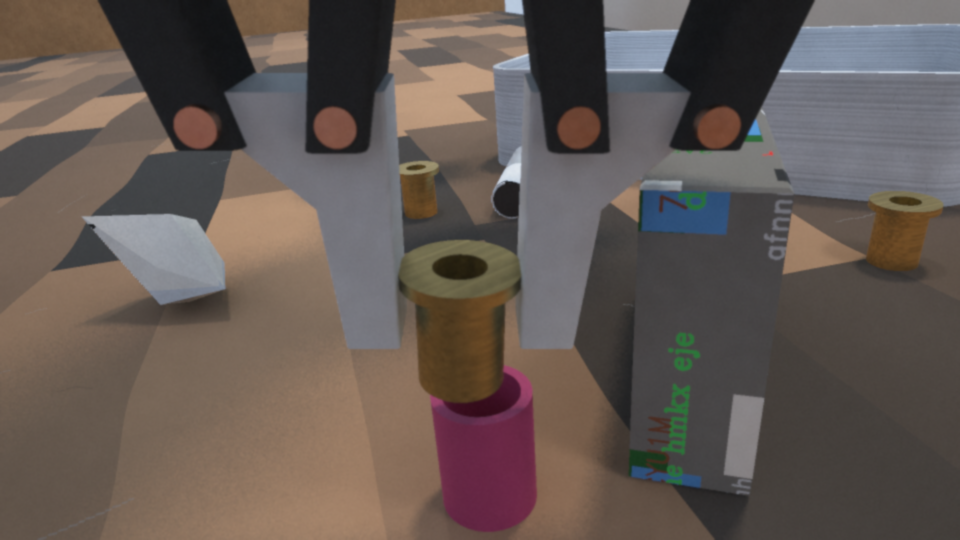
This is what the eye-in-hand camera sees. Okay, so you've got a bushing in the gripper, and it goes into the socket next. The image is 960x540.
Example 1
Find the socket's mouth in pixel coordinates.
(481, 391)
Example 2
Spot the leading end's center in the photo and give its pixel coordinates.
(461, 375)
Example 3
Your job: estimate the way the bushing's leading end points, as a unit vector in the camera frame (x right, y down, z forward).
[0.00, 0.88, 0.47]
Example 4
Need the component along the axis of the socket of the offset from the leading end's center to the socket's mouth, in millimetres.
7.7
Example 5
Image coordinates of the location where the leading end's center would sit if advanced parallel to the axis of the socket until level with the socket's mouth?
(465, 417)
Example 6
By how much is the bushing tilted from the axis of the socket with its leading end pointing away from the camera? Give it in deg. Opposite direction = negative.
3
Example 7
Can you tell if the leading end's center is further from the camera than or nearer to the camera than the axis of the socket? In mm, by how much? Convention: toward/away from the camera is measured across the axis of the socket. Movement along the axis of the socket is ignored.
6.1 mm nearer
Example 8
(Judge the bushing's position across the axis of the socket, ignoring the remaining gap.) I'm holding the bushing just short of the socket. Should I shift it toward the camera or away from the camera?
I should shift it away from the camera.
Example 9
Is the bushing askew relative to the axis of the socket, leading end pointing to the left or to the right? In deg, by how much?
4 deg left
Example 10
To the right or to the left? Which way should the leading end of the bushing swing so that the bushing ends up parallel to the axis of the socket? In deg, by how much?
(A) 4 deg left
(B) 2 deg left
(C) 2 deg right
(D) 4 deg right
D
